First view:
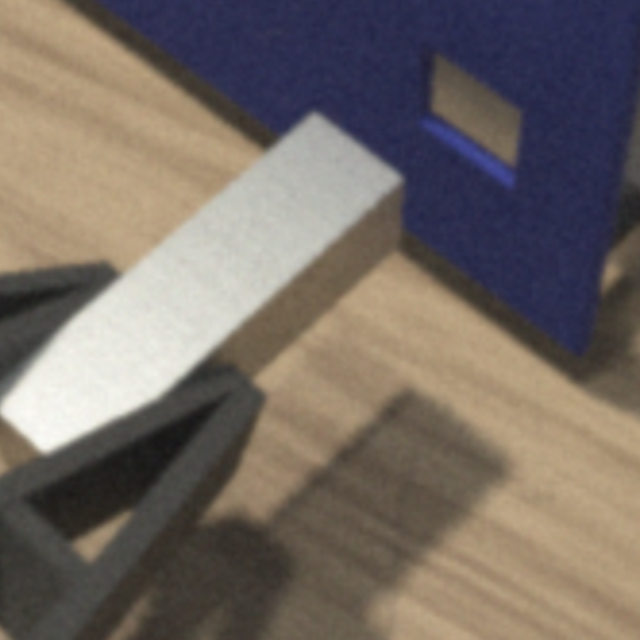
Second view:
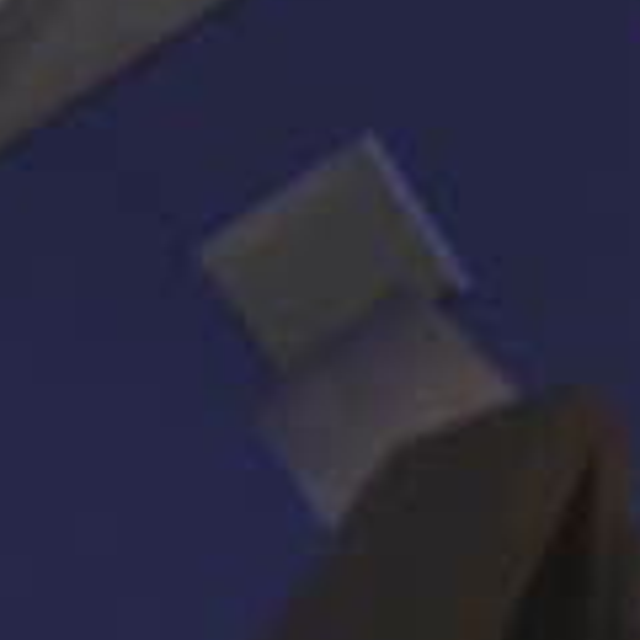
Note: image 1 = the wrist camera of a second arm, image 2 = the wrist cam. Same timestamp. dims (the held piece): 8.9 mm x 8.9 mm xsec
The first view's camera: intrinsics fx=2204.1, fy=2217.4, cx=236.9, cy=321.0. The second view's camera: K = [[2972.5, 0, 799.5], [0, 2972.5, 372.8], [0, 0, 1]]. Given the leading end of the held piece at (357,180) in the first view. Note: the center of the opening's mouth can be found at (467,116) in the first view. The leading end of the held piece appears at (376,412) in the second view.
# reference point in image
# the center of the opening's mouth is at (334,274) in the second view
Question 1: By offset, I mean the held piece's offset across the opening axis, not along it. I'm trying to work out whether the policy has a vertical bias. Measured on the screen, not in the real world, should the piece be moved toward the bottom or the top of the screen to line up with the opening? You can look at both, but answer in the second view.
Top
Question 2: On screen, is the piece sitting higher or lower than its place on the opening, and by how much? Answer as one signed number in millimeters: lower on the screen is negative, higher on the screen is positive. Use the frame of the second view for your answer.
-2.3 mm
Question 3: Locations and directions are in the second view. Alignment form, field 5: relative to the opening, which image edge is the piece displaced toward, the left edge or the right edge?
Left edge
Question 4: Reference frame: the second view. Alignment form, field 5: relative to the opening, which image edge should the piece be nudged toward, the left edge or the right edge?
Right edge
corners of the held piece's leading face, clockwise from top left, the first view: (314,112), (403,178), (399,246), (315,182)
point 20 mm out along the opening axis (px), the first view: (296,275)
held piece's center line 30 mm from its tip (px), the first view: (71,432)
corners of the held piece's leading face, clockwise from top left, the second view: (237,397), (409,278), (508,427), (343,543)
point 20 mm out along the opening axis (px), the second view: (469,428)
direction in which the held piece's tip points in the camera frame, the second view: [-0.42, -0.36, 0.84]
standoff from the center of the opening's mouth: 0.0117 m
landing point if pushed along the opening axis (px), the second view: (304,324)
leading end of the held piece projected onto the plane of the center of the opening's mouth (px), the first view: (457,89)
